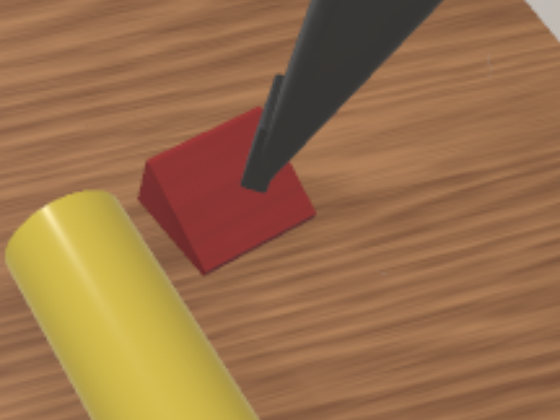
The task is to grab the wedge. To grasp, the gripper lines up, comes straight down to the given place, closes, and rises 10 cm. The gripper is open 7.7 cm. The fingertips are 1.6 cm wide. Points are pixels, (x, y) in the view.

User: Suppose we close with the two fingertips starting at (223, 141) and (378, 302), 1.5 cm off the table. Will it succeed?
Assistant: No.
